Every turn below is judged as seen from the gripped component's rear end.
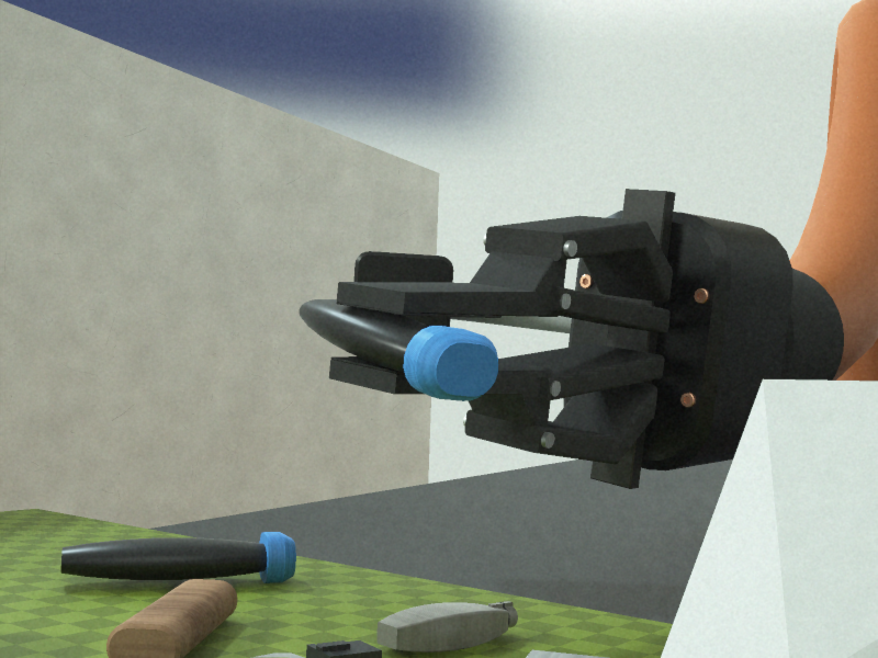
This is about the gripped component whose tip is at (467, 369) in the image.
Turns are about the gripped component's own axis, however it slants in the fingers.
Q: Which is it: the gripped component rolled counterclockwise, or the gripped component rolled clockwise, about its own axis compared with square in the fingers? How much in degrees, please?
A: counterclockwise, 4°
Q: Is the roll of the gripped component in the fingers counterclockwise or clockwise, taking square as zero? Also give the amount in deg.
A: counterclockwise, 4°
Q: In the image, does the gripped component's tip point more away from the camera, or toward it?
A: toward
